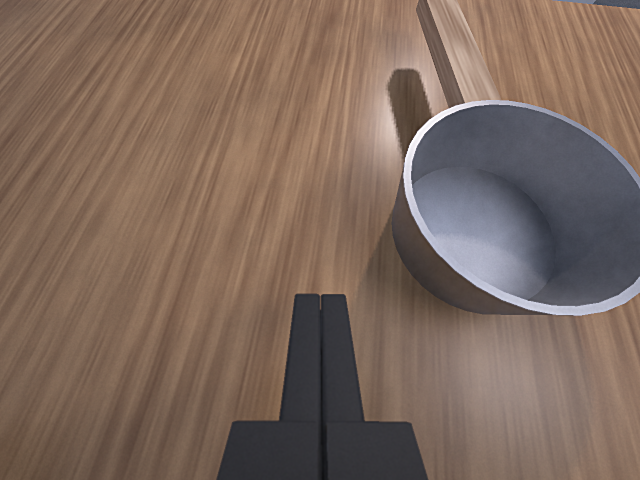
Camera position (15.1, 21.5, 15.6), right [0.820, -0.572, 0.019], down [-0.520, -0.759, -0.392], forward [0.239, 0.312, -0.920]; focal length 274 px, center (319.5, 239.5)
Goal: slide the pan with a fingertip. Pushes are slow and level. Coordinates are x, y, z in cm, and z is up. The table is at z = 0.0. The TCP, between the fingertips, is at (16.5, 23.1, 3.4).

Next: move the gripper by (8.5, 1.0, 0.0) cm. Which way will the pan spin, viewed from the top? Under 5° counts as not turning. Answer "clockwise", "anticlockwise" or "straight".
clockwise

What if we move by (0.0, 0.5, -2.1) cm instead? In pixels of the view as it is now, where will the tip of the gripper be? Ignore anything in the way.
(313, 302)

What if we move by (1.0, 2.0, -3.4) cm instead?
(313, 275)
